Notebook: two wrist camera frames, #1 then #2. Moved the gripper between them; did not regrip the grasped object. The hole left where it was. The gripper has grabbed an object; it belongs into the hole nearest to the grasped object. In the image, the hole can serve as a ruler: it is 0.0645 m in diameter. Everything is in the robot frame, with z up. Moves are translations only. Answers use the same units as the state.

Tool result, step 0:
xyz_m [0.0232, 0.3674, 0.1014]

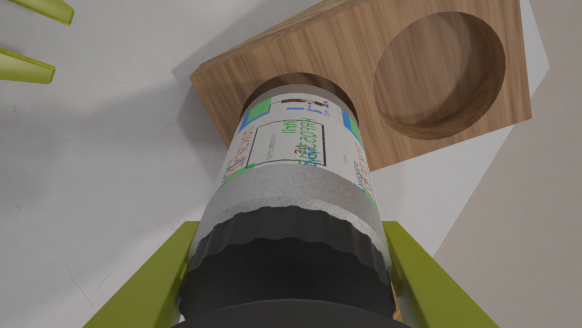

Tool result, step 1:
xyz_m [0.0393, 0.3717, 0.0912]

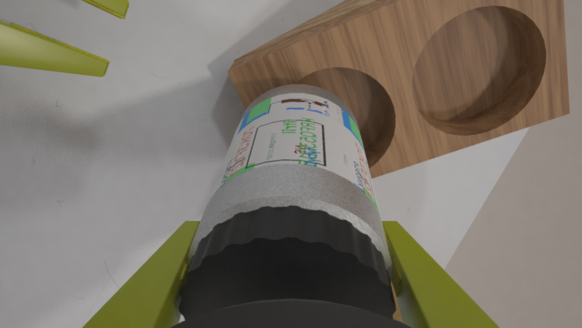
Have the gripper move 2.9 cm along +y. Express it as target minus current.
[0.0000, 0.0290, 0.0000]

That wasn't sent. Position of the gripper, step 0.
[0.0232, 0.3674, 0.1014]

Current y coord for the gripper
0.3717 m
